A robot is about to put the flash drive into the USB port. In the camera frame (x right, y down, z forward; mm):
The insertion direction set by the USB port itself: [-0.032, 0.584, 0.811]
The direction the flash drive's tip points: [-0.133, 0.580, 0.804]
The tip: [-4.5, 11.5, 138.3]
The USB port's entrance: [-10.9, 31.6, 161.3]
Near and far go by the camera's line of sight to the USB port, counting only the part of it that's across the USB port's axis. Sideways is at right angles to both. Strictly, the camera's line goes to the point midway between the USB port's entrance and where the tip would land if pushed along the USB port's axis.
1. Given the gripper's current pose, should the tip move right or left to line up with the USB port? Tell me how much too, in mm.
left, 5 mm
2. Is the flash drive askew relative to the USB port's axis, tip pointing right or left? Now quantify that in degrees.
left, 6°
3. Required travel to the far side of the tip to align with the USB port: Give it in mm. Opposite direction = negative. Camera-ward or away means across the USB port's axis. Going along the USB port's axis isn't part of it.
-3
